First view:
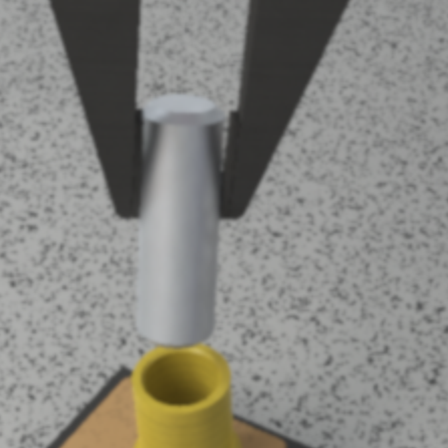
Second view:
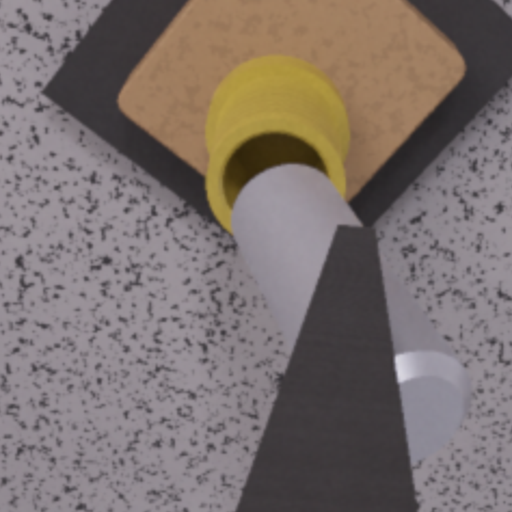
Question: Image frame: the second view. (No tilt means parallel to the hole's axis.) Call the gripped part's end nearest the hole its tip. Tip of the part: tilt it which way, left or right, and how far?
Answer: 17° to the right

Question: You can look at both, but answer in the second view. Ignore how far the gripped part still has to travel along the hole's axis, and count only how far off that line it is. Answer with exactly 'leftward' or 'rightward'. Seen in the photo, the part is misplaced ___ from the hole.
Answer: rightward

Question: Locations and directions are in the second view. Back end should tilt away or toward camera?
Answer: toward

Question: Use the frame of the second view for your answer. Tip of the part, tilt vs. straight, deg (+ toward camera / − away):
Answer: 7°
